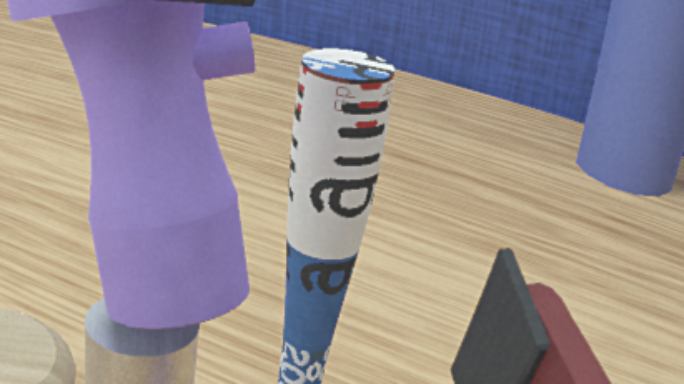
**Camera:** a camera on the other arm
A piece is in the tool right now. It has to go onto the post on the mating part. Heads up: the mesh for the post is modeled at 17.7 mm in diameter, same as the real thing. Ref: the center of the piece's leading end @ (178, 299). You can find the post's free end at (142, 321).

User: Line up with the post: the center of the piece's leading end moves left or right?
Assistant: Left
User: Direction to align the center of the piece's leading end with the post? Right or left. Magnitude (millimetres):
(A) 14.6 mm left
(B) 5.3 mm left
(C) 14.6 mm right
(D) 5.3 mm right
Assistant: B
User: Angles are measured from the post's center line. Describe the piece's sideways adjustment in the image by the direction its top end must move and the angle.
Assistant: Right, 12.0°
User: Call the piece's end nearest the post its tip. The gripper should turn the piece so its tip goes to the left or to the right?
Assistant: So the tip goes to the left.
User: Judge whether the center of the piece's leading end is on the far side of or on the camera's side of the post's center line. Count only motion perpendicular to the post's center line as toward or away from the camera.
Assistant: Far side
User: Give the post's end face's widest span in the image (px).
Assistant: 115 px
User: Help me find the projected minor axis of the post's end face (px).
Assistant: 66 px
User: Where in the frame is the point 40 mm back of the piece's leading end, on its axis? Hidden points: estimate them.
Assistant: (134, 40)
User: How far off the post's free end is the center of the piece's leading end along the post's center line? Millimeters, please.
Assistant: 3.3 mm
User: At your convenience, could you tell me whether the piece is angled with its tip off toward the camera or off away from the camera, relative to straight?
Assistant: Toward
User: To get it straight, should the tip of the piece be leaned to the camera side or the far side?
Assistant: Lean it 12.3° to the far side.
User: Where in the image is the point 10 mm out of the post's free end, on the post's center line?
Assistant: (144, 266)
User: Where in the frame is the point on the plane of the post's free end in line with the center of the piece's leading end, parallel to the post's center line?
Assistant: (176, 317)
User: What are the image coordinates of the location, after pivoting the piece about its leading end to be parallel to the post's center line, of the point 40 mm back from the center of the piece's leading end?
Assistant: (193, 48)
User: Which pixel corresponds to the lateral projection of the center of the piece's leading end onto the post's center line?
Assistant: (143, 304)
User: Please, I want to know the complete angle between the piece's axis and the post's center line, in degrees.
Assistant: 17.1 degrees
